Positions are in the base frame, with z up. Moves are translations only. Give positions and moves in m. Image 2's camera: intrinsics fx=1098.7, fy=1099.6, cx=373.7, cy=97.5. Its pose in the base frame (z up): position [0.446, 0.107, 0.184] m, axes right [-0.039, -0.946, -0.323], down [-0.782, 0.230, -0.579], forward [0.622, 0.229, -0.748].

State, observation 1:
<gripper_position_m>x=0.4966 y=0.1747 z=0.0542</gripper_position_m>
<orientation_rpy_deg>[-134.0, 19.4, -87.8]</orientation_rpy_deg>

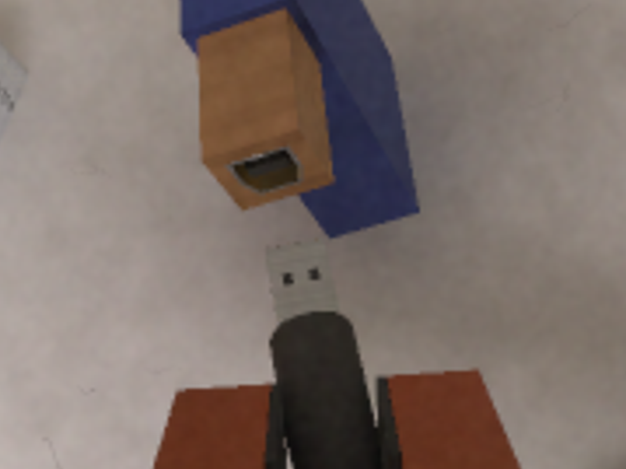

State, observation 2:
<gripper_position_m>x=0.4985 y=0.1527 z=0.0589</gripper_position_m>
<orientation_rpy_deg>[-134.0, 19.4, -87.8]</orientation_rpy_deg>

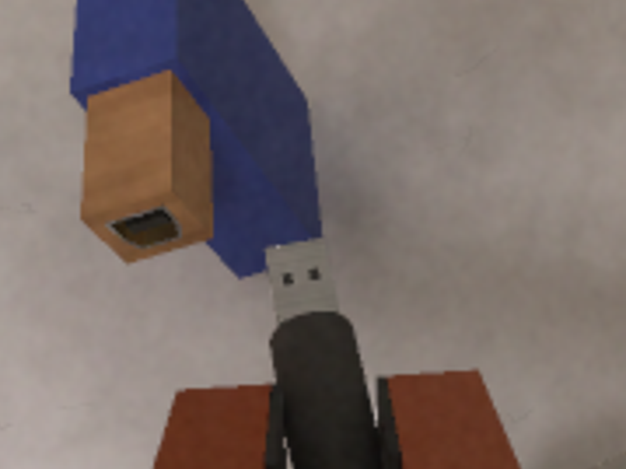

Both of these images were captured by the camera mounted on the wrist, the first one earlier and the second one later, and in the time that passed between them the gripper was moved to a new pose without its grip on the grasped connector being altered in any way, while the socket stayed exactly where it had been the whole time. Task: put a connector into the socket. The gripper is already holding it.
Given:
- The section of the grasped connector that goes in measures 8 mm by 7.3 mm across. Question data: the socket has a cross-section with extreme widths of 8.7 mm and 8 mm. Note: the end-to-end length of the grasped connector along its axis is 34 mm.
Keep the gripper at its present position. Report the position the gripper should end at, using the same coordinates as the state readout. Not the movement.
x=0.4985 y=0.1527 z=0.0589
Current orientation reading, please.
[-134.0, 19.4, -87.8]
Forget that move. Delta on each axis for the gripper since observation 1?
x=0.0019 y=-0.0220 z=0.0047
